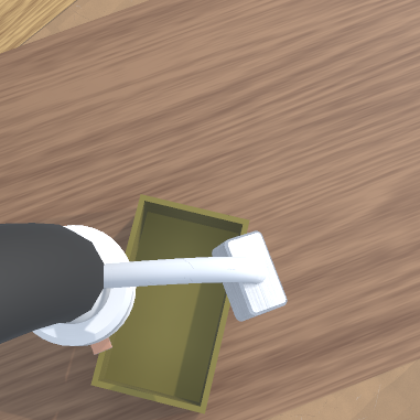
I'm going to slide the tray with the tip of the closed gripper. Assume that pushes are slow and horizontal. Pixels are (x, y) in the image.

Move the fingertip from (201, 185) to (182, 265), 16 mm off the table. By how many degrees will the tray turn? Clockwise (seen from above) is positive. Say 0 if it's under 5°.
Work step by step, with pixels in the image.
In the image, it goes mostly down.
The center of mass is at (172, 303).
The push's line passes through the center of mass.
Pushing down, through the center of mass, slides it with almost no turn.
Answer: 0
